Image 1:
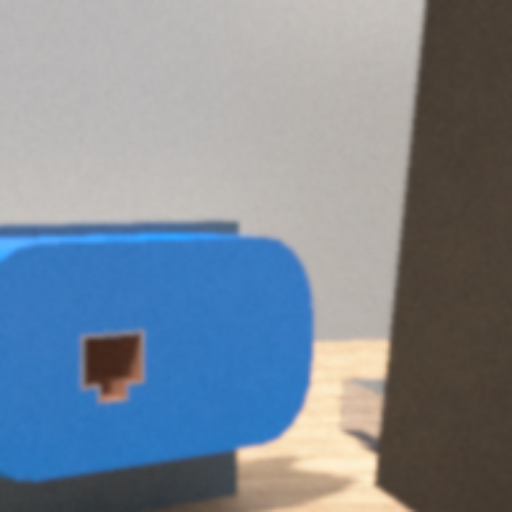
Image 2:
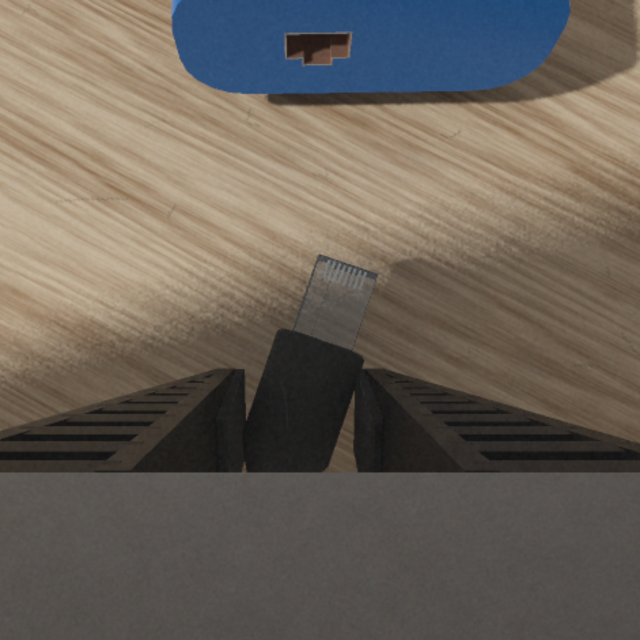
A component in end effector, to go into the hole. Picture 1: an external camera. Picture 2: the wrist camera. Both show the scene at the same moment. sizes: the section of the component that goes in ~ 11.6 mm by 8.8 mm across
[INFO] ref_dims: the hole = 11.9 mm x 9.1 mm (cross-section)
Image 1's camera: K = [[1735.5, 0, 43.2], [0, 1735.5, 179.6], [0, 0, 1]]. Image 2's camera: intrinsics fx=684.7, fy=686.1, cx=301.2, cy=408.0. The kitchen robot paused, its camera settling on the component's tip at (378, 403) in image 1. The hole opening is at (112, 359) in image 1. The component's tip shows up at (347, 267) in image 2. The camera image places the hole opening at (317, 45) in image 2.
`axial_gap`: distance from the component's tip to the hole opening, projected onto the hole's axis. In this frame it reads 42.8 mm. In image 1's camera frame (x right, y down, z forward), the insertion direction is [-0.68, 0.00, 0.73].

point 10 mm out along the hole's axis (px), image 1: (163, 365)
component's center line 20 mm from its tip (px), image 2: (313, 368)
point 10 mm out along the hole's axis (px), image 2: (318, 95)
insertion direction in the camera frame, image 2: [-0.02, -0.99, 0.12]
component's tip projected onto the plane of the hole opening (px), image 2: (342, 53)
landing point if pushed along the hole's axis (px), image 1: (136, 374)

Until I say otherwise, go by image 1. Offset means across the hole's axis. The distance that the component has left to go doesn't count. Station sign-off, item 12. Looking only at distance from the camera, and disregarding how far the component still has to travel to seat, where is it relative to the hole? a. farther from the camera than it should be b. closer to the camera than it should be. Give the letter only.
a

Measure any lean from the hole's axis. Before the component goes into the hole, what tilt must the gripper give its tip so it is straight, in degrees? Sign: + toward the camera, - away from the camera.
+18.7°

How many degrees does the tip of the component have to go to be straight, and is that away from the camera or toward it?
18.7°, toward the camera

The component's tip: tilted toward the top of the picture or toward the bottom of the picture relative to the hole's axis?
up

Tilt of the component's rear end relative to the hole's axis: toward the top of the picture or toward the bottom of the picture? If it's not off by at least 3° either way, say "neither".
down

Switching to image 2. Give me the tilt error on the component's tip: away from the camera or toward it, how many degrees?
Toward the camera, 6.5°

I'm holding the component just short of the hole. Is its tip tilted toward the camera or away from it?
Toward the camera.
